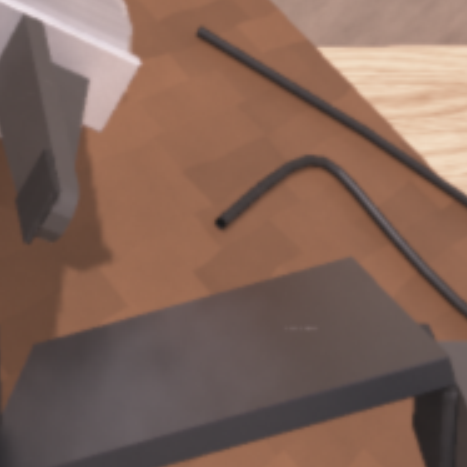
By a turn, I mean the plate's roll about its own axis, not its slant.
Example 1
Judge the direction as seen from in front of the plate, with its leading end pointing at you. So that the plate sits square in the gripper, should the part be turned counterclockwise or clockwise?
counterclockwise

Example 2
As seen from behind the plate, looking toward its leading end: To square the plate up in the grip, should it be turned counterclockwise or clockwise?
clockwise

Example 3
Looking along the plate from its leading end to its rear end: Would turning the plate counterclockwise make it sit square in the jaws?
yes
